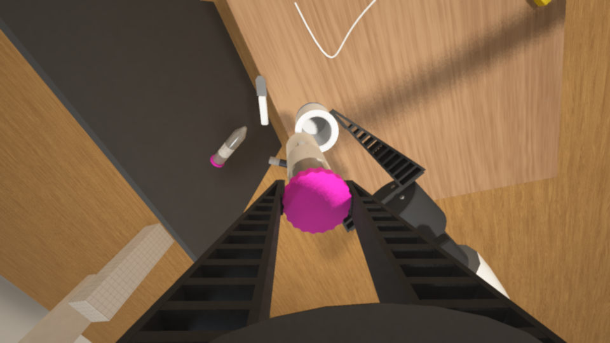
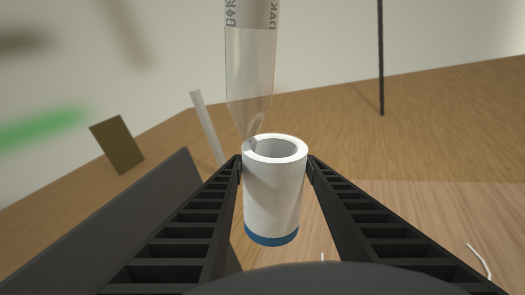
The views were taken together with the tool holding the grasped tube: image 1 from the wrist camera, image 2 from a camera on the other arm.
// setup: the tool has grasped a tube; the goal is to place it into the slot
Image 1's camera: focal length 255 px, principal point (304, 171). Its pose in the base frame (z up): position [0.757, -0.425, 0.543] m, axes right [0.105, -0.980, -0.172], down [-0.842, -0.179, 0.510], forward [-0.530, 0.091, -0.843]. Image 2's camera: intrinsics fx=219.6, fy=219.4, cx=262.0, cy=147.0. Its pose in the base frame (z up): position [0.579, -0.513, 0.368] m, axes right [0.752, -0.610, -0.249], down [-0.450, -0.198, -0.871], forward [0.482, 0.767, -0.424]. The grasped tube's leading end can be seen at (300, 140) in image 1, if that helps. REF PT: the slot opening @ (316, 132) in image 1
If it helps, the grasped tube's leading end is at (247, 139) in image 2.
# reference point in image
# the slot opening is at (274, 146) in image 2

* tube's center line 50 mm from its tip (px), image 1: (304, 155)
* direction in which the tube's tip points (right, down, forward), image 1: [-0.09, -0.35, 0.93]
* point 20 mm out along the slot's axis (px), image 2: (275, 117)
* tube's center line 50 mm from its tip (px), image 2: (250, 61)
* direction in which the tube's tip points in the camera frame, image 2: [-0.06, 0.87, 0.48]
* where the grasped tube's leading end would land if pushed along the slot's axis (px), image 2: (248, 142)
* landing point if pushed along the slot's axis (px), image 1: (299, 140)
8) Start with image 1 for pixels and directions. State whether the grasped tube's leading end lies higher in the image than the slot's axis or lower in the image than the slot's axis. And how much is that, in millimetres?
lower, 8.3 mm
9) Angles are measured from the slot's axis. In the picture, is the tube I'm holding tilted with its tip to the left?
Yes
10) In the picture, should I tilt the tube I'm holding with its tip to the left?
No
